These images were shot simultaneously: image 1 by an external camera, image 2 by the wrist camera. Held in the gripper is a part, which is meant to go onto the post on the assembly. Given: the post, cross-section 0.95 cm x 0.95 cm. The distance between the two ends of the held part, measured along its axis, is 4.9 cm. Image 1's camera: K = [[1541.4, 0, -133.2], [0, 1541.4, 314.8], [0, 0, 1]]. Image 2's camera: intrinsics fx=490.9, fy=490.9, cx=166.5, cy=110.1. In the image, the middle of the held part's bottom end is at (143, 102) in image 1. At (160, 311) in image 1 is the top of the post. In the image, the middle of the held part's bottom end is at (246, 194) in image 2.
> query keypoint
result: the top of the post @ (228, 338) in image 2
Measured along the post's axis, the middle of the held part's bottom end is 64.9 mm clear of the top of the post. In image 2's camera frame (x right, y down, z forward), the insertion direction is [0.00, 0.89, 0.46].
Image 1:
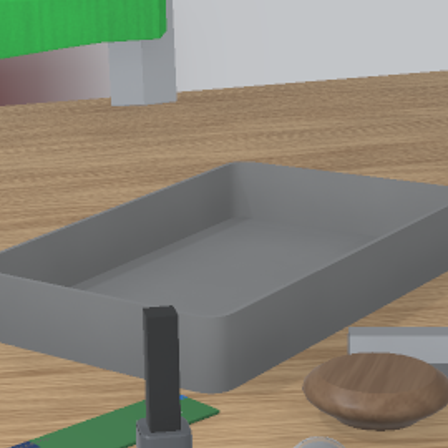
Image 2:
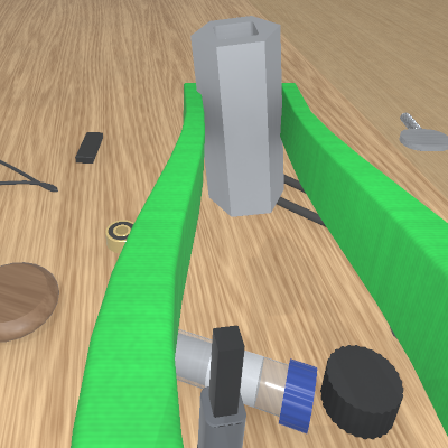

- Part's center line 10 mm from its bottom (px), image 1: (142, 67)
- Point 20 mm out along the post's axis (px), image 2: (232, 297)
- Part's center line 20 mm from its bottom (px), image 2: (242, 134)
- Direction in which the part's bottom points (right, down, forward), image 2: [0.13, 0.87, 0.47]
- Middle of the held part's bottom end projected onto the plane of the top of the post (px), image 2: (232, 345)
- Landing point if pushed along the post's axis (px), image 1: (150, 313)
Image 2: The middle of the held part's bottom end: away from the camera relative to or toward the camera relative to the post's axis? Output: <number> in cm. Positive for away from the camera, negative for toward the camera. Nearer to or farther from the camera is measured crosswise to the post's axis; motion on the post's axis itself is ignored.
-0.27
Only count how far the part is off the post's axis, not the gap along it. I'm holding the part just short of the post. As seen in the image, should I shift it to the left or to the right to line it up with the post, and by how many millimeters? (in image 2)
To the left, 1.5 mm
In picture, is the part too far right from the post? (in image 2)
Yes
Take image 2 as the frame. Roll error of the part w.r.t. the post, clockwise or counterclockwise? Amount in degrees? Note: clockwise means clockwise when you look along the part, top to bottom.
Clockwise, 8°
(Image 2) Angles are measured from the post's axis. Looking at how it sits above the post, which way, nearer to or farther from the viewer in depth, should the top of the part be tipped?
Away from the viewer
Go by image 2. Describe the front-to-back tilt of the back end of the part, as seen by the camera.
Leaning toward the camera
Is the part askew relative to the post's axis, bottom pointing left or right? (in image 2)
Right
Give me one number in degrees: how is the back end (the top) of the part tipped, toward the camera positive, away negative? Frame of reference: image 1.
-7°
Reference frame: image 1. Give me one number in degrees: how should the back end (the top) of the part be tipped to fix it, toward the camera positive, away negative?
+7°
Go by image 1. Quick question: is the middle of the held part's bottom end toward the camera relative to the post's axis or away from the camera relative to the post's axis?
Toward
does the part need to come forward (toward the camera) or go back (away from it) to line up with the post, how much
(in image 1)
back, 1.0 mm
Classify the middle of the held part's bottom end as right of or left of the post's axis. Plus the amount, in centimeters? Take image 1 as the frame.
Left, 0.29 cm
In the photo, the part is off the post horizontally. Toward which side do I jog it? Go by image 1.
The right side
